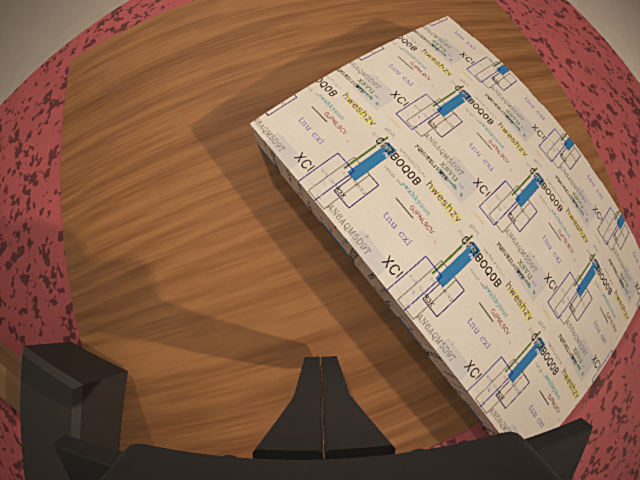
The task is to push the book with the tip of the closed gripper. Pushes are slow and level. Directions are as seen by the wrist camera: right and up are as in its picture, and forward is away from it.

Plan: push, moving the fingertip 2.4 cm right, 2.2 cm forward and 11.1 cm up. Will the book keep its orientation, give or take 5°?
No

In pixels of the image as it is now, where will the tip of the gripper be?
[368, 125]

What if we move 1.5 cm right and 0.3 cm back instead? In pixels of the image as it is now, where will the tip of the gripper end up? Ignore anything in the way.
[357, 368]

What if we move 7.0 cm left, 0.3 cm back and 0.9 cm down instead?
[168, 376]
